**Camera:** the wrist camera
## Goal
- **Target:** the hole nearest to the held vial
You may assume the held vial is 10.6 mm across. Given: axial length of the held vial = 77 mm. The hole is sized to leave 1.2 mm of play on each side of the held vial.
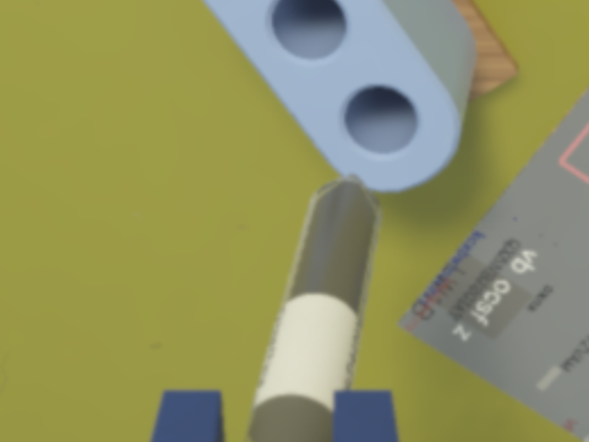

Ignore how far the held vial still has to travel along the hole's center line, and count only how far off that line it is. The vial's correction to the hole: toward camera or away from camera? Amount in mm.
Away from camera, 4.0 mm.
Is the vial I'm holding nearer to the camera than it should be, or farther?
It's nearer than it should be.
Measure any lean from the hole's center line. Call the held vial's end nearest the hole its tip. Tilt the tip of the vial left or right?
Right
